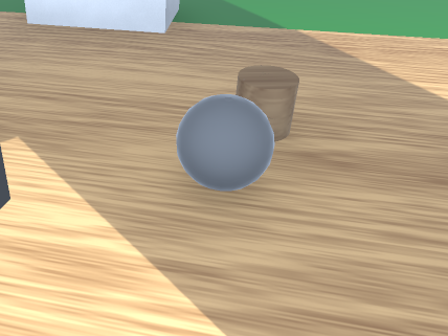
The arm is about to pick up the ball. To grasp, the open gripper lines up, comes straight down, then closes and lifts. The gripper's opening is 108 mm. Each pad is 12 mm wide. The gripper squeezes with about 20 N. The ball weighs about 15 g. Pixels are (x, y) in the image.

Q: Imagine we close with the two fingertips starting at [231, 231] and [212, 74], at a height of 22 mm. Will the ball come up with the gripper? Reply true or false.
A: true
